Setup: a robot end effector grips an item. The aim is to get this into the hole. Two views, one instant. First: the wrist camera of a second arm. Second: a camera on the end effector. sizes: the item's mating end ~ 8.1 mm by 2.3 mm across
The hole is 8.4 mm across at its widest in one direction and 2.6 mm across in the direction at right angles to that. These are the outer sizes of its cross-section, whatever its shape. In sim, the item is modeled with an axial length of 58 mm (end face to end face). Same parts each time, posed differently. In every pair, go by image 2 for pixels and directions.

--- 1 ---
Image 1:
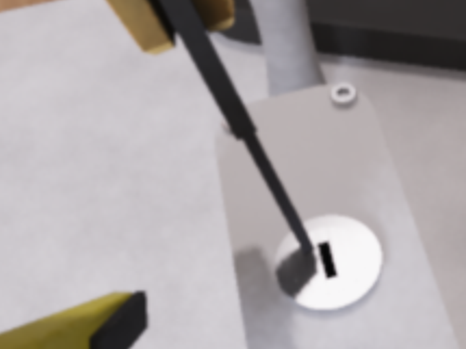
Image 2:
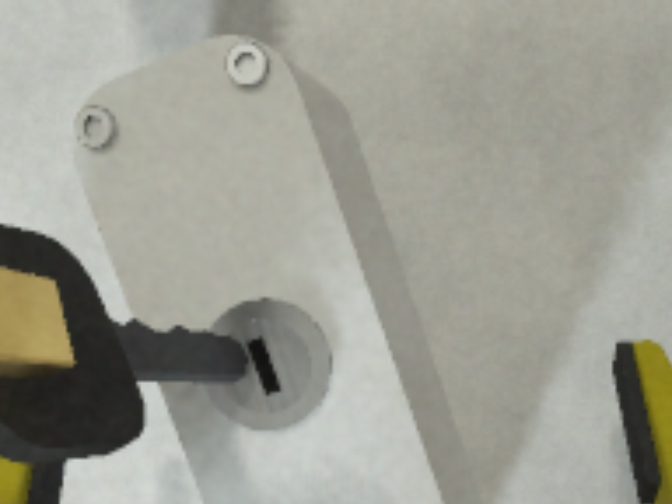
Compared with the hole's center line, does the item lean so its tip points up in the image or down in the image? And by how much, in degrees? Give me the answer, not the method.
Down, 10°

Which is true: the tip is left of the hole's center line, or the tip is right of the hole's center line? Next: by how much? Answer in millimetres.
Left, 4 mm

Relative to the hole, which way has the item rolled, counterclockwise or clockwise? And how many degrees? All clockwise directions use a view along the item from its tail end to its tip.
Counterclockwise, 10°
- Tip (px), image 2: (238,354)
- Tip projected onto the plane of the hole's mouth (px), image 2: (239,353)

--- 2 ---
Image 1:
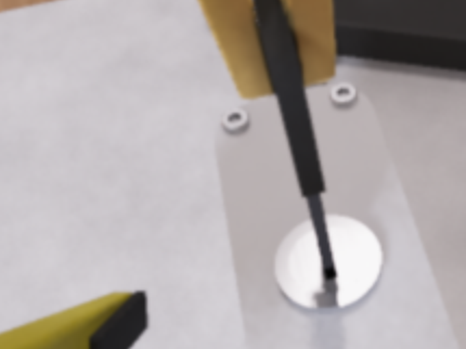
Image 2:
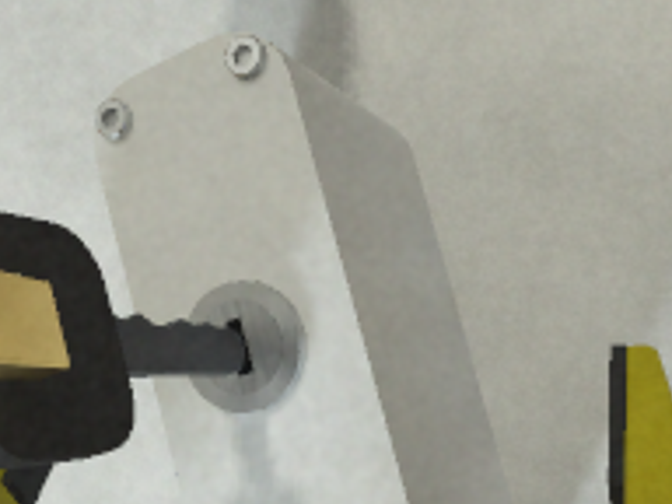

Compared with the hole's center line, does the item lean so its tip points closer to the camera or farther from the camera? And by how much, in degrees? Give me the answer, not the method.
0°

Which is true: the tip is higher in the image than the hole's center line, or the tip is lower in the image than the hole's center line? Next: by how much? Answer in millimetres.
0 mm

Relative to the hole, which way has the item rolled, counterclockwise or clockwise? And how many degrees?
0°

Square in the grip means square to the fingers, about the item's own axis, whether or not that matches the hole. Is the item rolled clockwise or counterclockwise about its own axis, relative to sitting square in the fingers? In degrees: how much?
Clockwise, 1°
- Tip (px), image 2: (236,346)
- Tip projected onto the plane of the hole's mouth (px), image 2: (239,346)

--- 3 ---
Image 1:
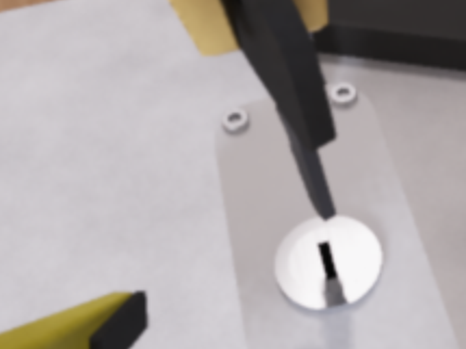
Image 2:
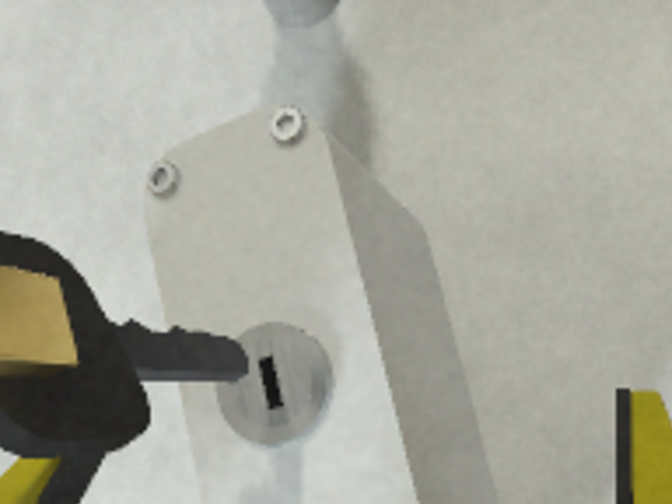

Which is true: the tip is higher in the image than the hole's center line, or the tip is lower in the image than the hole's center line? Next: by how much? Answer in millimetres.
Higher, 3 mm

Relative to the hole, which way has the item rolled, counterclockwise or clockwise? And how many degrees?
Counterclockwise, 16°
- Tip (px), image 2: (238,354)
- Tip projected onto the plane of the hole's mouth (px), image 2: (274,366)
